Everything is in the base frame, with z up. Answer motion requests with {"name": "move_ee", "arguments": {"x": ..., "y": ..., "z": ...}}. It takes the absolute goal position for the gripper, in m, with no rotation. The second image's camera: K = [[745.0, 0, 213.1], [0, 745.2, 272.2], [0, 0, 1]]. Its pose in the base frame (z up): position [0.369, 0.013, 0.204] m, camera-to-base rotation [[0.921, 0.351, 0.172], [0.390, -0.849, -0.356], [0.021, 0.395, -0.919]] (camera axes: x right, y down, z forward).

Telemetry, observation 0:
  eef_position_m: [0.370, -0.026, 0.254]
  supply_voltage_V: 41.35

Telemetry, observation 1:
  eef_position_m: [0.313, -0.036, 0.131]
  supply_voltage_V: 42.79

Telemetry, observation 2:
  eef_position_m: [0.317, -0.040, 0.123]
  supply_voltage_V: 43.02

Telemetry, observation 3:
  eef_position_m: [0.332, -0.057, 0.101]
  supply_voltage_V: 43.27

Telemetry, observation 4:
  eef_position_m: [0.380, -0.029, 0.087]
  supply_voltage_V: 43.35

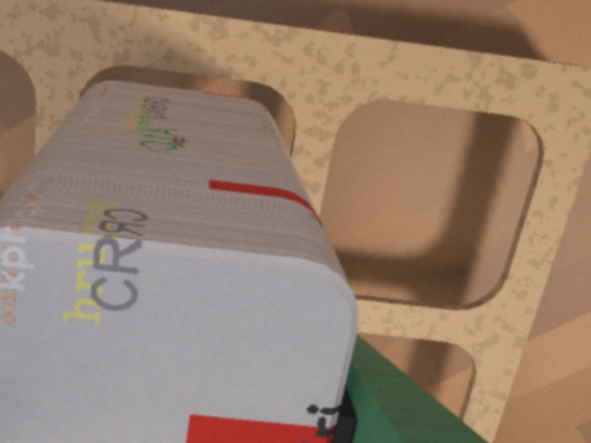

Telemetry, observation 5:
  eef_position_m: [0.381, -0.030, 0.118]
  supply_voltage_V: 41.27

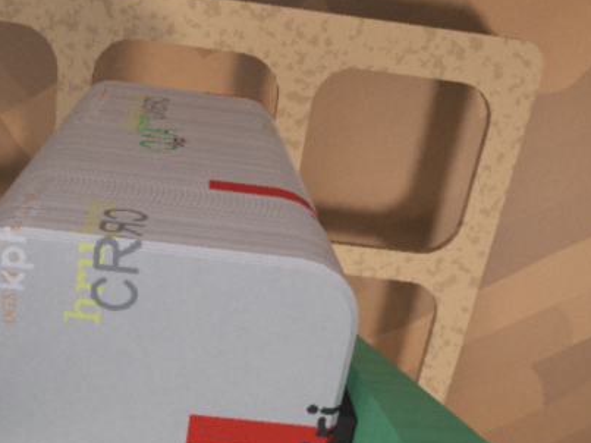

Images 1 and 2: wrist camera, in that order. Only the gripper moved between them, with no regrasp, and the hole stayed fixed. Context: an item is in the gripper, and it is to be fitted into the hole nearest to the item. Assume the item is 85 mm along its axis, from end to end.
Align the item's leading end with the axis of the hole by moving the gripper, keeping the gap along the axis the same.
{"name": "move_ee", "arguments": {"x": 0.382, "y": -0.029, "z": 0.118}}

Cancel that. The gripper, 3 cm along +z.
{"name": "move_ee", "arguments": {"x": 0.381, "y": -0.030, "z": 0.148}}
